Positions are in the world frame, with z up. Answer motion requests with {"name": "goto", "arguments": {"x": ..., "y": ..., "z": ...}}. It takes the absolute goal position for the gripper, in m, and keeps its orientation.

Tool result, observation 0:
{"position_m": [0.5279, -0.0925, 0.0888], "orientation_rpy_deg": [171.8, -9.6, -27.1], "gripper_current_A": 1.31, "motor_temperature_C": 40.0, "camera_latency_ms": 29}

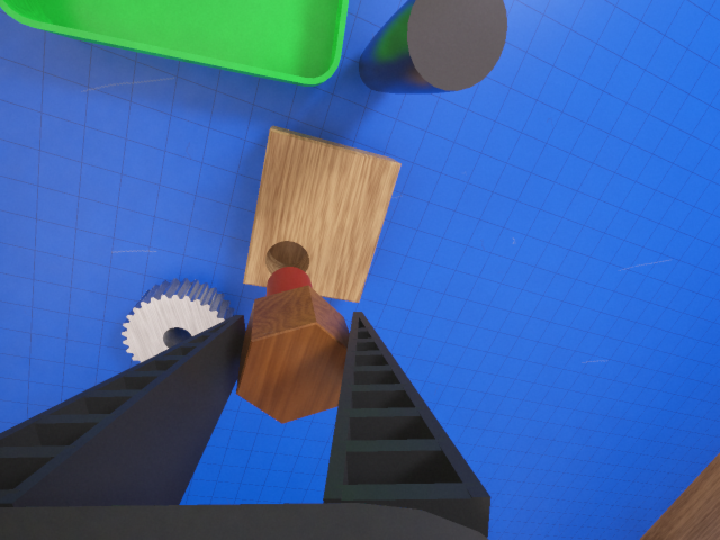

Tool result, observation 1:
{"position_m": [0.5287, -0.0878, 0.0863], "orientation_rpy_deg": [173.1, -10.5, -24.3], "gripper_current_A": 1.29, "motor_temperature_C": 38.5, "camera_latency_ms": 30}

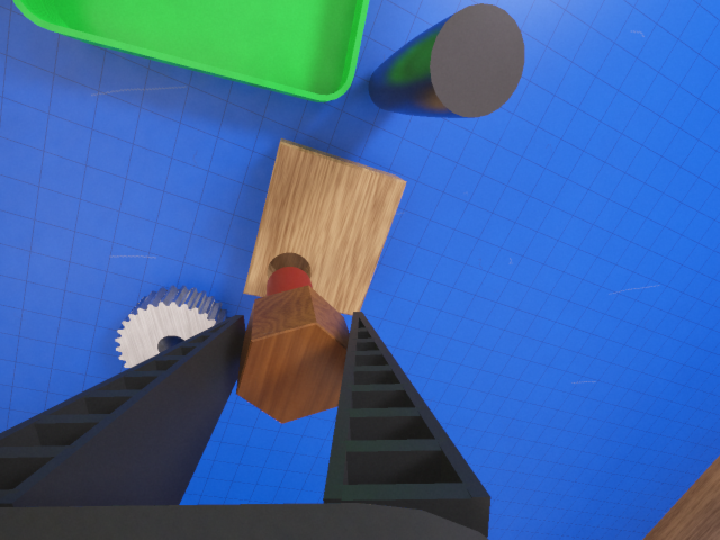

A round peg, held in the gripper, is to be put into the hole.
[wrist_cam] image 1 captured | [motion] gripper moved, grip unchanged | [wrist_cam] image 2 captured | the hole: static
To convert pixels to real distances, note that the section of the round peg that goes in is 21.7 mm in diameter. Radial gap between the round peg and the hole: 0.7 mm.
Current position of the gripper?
[0.5287, -0.0878, 0.0863]
